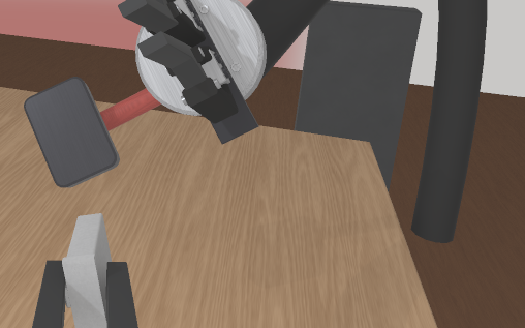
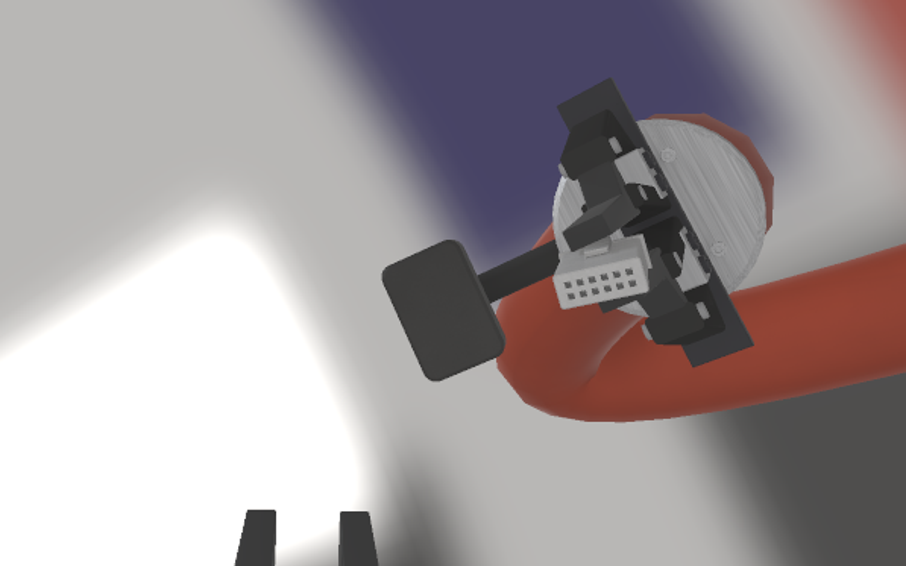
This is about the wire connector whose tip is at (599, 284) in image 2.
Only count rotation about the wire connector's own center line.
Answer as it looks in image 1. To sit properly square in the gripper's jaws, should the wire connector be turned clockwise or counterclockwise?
Clockwise
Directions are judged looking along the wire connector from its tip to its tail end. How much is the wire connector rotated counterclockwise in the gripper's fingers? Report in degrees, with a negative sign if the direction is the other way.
-12
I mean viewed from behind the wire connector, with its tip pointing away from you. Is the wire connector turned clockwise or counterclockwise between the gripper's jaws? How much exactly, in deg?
Counterclockwise, 12°
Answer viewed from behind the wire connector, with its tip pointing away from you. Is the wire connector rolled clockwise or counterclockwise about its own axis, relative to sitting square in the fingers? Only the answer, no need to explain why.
Counterclockwise
